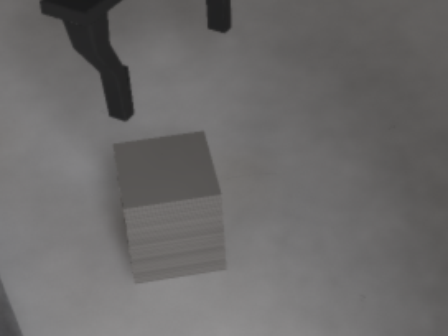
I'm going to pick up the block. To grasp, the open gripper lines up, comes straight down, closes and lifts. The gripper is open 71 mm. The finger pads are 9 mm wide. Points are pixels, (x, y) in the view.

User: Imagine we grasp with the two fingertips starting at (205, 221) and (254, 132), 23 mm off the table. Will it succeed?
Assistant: No.
